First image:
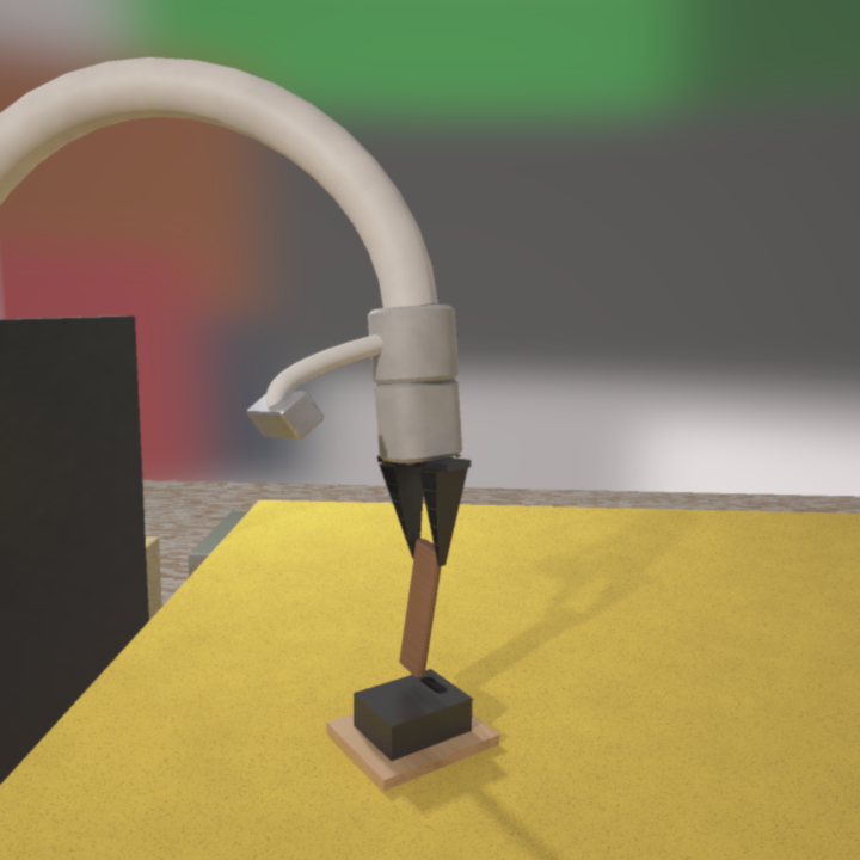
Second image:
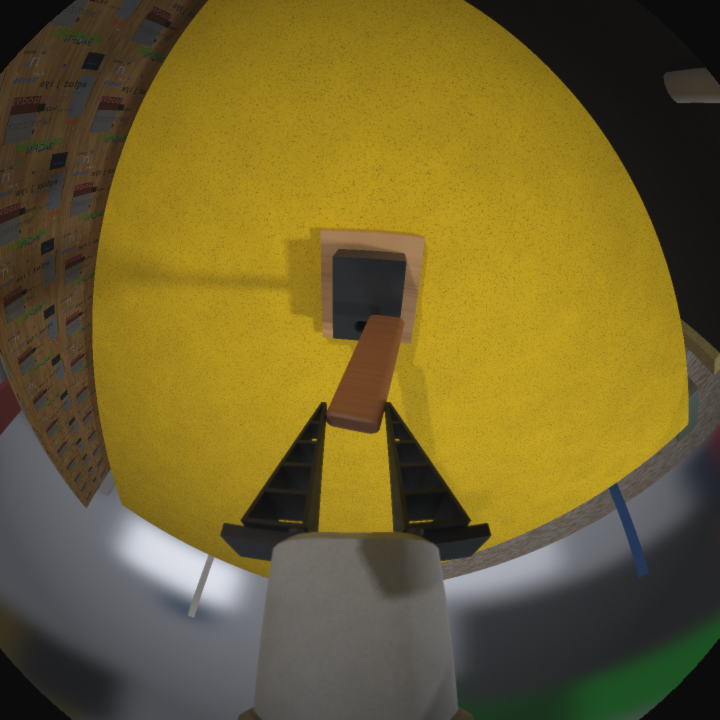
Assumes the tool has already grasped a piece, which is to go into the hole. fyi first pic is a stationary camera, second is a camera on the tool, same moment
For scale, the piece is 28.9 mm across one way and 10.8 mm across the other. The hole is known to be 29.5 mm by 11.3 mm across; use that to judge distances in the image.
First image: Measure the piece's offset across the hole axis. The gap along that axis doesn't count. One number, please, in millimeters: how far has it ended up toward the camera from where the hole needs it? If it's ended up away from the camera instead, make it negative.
-2 mm

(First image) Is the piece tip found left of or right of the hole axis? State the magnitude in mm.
18 mm left

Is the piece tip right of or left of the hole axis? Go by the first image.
left

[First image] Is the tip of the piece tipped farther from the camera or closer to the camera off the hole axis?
farther

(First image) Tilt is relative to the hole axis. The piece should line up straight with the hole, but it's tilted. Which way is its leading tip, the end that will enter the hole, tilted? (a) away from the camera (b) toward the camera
a

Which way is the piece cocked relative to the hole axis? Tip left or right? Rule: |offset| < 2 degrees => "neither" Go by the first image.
left
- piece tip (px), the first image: (411, 668)
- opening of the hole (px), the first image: (434, 684)
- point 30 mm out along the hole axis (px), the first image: (434, 650)
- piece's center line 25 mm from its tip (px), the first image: (415, 641)
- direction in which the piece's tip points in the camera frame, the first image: [-0.14, 0.96, 0.26]
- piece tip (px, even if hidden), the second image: (386, 321)
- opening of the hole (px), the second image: (371, 328)
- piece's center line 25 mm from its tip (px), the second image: (381, 337)
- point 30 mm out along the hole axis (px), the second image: (368, 346)
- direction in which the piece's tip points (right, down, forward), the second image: [0.25, -0.58, 0.77]
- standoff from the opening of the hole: 12 mm
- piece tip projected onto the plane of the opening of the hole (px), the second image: (386, 314)
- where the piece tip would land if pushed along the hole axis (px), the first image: (411, 682)

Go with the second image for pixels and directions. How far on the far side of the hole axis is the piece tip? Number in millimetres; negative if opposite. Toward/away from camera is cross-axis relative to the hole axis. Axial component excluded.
-14

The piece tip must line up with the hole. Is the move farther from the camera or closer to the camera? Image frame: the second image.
farther

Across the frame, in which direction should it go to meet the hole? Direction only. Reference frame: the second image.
left

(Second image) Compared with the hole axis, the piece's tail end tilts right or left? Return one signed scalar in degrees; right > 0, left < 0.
-8

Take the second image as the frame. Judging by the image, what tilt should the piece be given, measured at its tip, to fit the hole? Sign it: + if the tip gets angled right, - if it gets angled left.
-8°
